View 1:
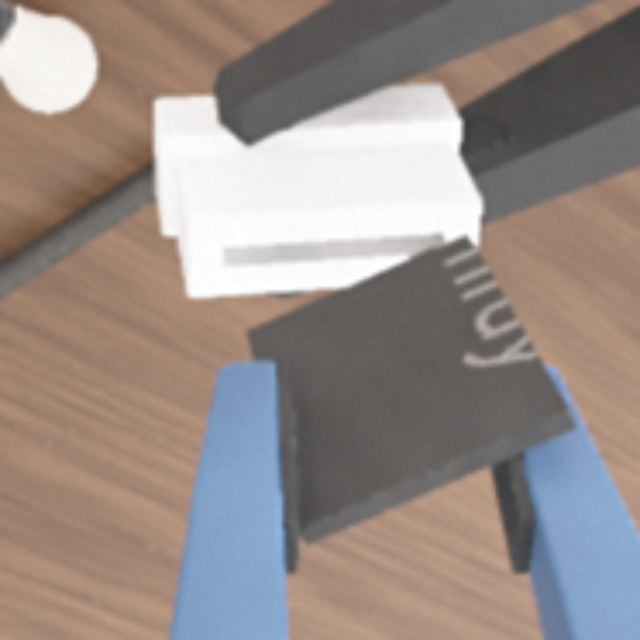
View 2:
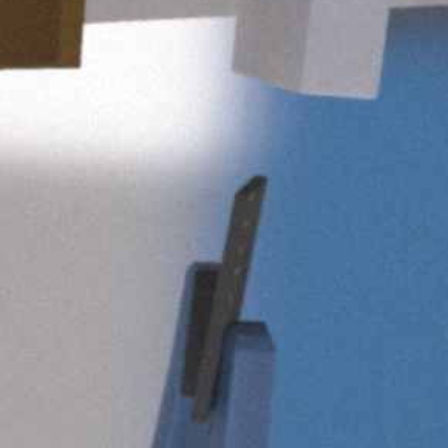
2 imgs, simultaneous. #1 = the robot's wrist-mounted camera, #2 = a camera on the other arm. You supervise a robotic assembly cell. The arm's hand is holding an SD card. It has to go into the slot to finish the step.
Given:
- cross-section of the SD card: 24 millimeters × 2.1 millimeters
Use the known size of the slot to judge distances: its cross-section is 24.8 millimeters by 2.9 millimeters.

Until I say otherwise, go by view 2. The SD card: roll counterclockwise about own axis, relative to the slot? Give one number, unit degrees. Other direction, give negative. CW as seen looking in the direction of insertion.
23

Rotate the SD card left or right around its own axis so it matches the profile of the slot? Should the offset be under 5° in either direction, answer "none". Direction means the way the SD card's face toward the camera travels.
right

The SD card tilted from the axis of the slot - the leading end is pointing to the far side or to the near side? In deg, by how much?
far side, 2°

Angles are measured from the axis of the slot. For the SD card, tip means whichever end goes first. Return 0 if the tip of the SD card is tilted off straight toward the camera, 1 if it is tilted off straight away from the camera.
1

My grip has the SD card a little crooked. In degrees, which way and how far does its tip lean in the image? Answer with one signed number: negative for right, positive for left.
-5°

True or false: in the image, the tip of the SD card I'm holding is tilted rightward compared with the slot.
True

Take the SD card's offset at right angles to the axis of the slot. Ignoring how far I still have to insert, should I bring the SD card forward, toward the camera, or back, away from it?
I should bring it back.

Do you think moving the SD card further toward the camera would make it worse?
Yes

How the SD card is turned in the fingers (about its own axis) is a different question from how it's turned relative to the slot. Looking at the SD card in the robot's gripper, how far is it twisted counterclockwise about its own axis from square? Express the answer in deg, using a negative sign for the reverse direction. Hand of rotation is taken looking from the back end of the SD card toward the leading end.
24
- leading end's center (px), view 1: [359, 288]
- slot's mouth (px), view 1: [334, 250]
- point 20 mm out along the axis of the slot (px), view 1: [370, 359]
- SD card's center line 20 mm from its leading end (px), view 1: [404, 398]
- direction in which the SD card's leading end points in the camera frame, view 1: [-0.12, -0.45, 0.88]
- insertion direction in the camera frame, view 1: [-0.12, -0.53, 0.84]
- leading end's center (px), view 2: [252, 183]
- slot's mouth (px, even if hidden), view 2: [296, 84]
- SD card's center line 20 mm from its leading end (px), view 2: [226, 318]
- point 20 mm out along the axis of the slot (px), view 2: [280, 224]
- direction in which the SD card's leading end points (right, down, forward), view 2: [0.17, -0.97, -0.16]
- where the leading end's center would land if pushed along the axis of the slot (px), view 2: [264, 82]
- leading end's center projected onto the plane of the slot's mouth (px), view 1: [333, 214]

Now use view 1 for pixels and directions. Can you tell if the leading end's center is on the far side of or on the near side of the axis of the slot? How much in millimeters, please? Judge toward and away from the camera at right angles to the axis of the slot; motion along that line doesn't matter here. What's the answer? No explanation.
near side, 4.5 mm

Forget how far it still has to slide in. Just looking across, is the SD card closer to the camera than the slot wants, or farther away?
closer

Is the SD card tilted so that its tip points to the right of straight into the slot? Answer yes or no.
no

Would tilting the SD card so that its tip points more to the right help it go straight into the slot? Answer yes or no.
yes
